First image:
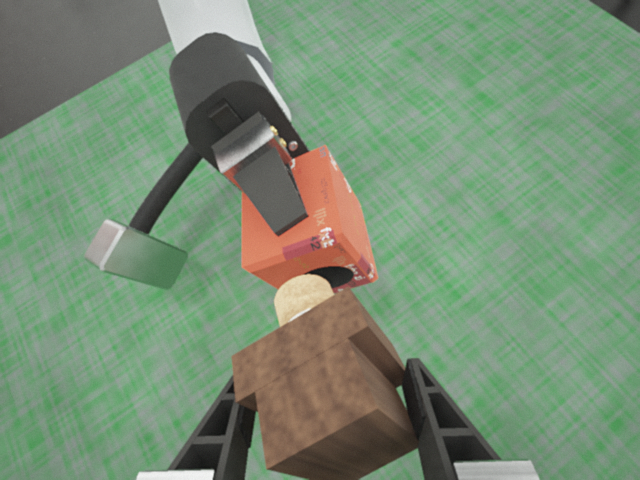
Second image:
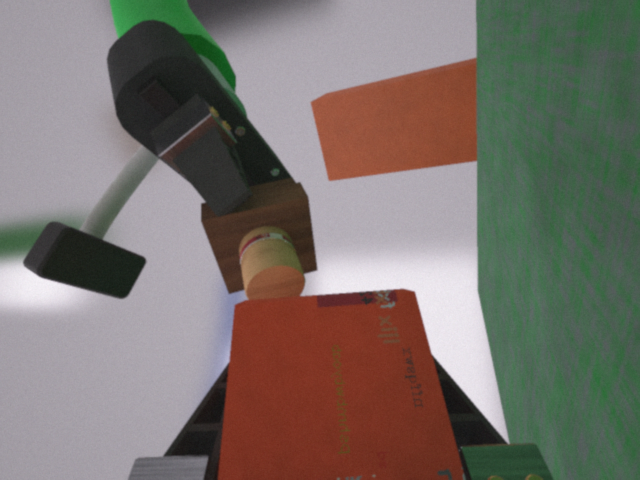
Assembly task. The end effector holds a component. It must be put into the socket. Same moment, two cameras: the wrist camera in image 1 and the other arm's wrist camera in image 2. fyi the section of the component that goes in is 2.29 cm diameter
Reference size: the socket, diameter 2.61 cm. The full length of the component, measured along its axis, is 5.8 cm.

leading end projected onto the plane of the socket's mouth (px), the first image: x=299, y=264
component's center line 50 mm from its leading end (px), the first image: x=346, y=424
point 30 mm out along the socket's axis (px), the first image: x=336, y=343
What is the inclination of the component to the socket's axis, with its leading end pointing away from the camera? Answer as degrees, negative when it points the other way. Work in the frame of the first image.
+19
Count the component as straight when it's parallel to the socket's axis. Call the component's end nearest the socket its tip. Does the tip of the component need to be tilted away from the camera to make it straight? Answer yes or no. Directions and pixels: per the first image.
no
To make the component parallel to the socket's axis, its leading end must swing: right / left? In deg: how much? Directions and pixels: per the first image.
right, 11°
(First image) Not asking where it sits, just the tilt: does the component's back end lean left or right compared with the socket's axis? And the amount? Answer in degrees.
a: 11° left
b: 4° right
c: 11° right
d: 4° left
c
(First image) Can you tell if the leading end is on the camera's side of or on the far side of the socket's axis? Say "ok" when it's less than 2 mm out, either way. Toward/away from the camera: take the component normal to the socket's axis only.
camera's side
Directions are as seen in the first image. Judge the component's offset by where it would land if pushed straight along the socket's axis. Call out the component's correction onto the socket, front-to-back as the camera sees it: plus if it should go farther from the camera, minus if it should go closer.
+18.4 mm
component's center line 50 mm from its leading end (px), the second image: x=258, y=219
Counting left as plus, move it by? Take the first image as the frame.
-11.1 mm
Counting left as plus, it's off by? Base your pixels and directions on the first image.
11.1 mm
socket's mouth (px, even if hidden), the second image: x=336, y=323
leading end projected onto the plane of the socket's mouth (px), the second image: x=275, y=324
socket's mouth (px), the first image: x=326, y=278
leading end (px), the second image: x=276, y=288
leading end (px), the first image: x=302, y=294
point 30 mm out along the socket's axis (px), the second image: x=329, y=253
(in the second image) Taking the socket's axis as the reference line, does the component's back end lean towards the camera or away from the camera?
away
